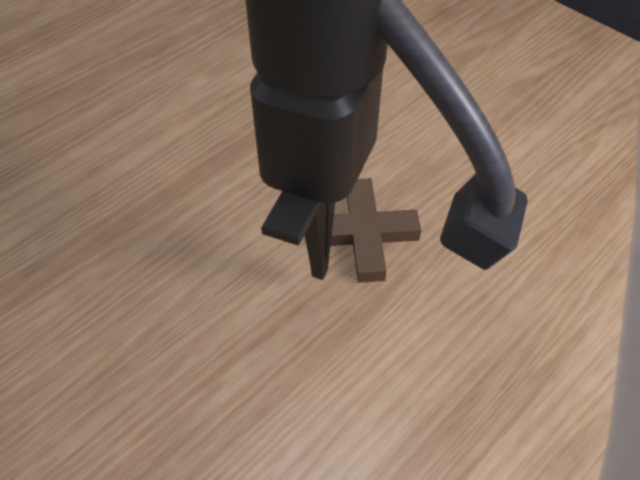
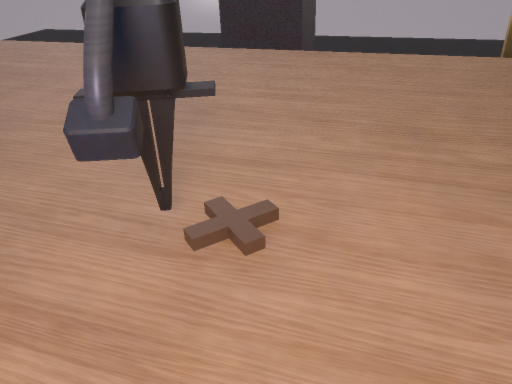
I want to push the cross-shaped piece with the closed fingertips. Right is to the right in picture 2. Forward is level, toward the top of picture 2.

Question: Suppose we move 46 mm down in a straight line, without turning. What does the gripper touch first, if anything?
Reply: The table
